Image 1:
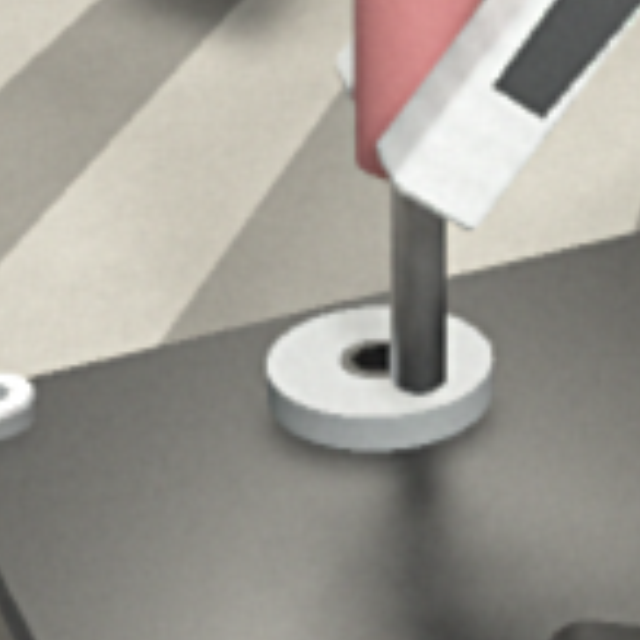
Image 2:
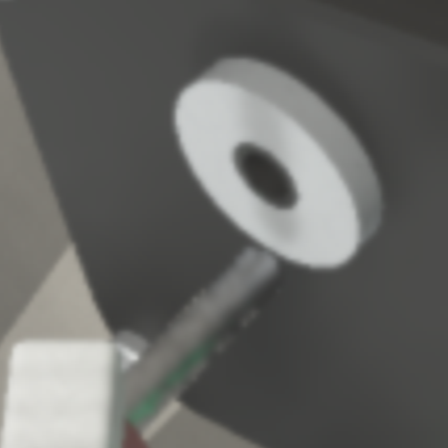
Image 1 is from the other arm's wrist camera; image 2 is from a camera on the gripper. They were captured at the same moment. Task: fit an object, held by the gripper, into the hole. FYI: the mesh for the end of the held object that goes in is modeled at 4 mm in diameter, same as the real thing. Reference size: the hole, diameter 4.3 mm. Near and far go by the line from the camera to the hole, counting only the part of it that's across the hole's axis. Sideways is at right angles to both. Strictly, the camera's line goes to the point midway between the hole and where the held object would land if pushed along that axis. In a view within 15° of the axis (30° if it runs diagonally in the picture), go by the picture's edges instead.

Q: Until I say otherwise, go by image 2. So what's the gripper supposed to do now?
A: Move the object 5 mm up in the image and 6 mm toward the camera. Then guide it straight in.
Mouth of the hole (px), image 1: (379, 358)
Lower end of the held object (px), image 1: (418, 386)
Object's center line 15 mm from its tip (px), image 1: (418, 196)
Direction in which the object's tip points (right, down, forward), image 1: [-0.02, 0.95, 0.30]
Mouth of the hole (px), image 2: (265, 175)
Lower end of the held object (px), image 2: (267, 263)
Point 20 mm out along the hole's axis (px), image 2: (76, 359)
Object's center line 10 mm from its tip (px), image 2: (180, 353)
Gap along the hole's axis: 2 mm
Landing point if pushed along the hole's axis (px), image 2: (281, 249)
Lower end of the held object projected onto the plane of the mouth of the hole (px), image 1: (419, 406)
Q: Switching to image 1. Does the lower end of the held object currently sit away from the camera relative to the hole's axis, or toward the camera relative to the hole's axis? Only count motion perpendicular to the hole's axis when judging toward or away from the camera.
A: Toward
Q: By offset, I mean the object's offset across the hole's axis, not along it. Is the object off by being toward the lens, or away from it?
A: Toward the lens, 7 mm.
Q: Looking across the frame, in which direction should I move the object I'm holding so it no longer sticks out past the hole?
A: To the left.
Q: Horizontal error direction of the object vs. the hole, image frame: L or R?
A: R
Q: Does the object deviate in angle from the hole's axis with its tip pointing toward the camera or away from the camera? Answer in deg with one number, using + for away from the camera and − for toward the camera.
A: 0
